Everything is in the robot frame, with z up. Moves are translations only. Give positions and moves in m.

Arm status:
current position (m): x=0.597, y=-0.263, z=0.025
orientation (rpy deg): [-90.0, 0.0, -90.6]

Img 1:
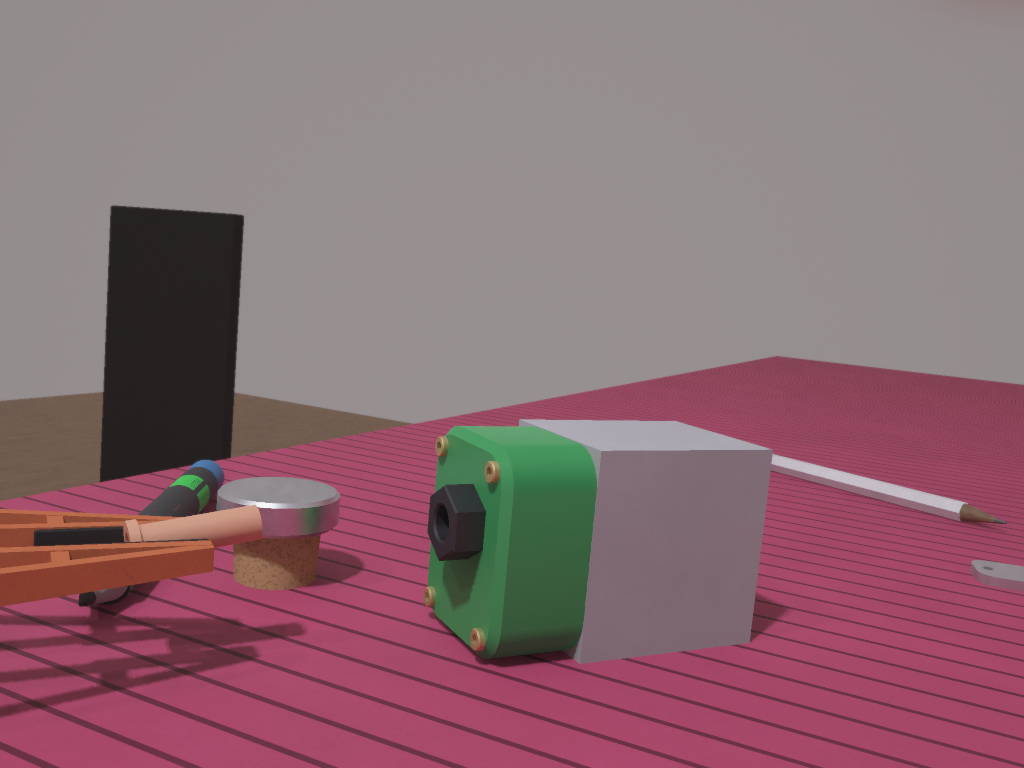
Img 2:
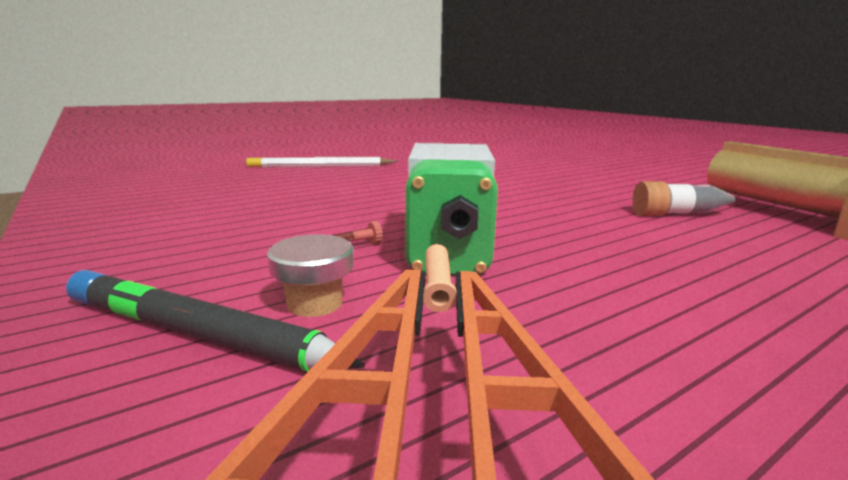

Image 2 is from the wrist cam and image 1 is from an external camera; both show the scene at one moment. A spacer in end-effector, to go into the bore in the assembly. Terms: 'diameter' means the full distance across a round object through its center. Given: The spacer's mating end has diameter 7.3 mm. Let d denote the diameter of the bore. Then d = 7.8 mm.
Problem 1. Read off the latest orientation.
[-90.0, 0.0, -90.6]
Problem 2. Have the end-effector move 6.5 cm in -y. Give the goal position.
x=0.597, y=-0.328, z=0.025
